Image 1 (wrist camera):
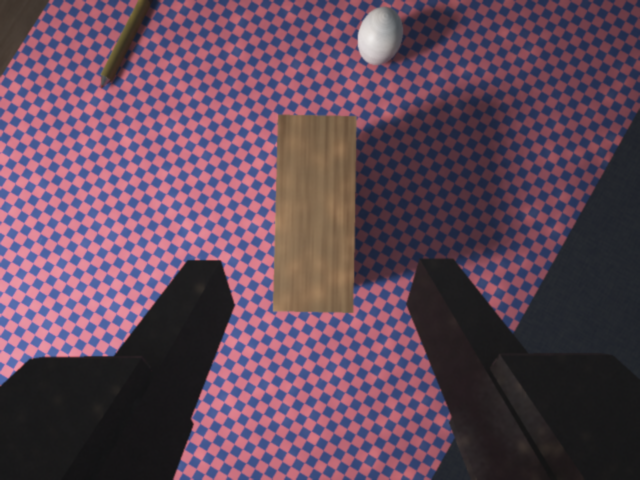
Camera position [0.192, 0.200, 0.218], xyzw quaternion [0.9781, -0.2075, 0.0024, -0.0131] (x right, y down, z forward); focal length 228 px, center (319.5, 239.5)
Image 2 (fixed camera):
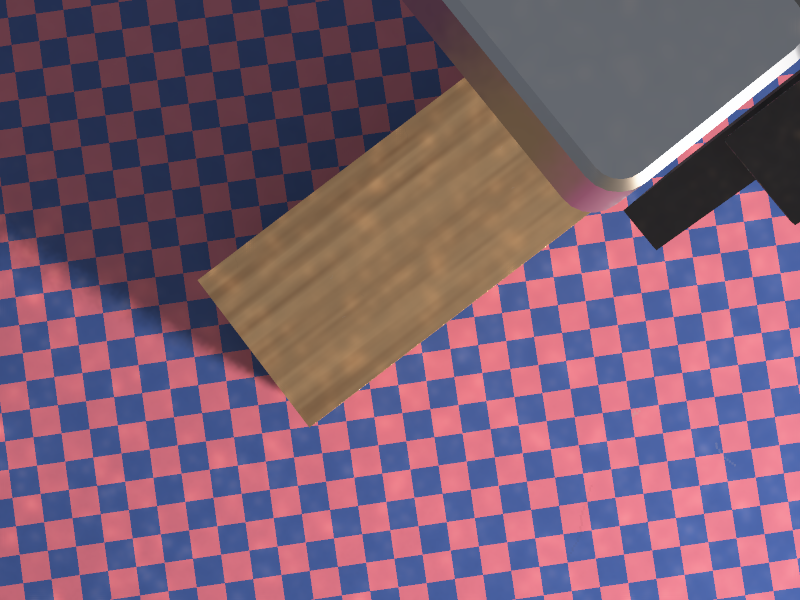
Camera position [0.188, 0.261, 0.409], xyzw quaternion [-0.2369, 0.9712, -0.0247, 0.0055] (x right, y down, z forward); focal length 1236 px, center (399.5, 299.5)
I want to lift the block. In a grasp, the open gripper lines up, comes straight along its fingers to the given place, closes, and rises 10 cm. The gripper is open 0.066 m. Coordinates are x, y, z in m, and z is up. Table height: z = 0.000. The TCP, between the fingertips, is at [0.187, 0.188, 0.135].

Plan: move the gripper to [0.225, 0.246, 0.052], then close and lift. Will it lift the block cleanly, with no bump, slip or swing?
No.

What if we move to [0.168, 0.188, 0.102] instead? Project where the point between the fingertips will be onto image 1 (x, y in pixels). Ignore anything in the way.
[285, 287]

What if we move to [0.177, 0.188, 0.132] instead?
[295, 291]
